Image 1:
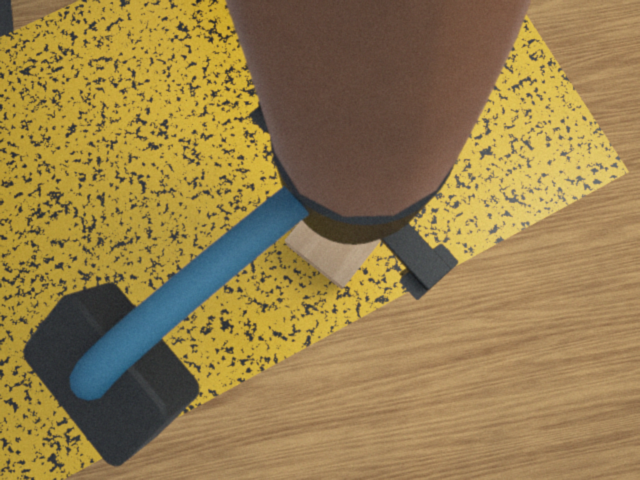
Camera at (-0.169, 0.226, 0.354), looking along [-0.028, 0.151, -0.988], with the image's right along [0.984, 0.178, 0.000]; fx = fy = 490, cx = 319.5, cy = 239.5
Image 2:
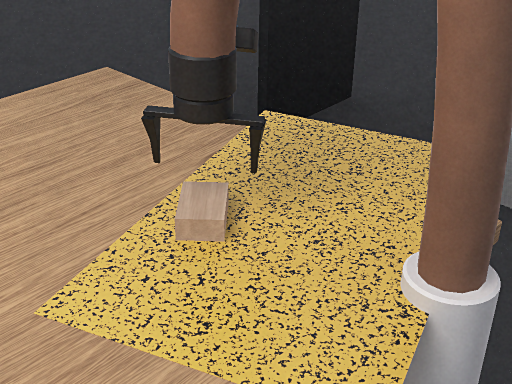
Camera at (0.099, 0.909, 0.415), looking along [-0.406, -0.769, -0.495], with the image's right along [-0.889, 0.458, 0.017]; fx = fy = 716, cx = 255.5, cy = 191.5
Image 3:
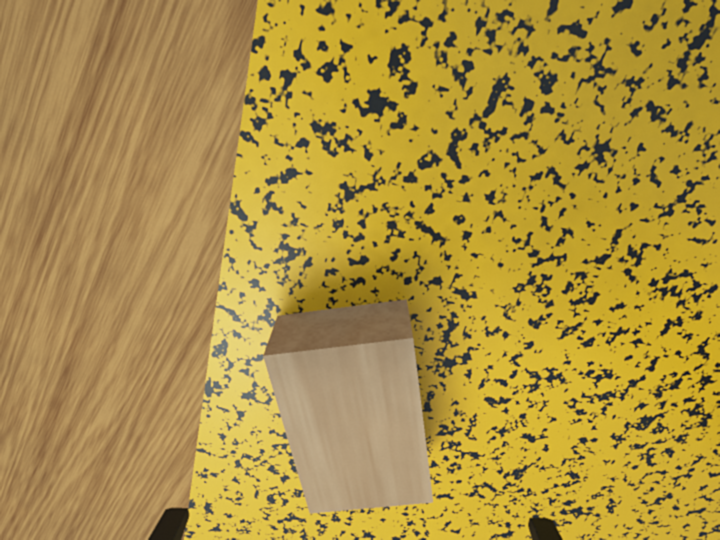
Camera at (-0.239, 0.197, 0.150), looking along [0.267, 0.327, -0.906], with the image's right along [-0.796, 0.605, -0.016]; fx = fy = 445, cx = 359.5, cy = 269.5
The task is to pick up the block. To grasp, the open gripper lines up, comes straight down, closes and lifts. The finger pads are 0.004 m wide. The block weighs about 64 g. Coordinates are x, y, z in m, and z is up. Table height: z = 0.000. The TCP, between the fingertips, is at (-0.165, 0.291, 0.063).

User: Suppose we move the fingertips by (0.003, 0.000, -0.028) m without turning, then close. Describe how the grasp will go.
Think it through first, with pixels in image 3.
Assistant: Open fingertips: (211, 442) and (493, 450)
Their height above the table: 0.035 m
Way in: clear.
Between the pads: nothing. They close 0.009 m short of it.
Answer: The fingers miss it, and close on air.
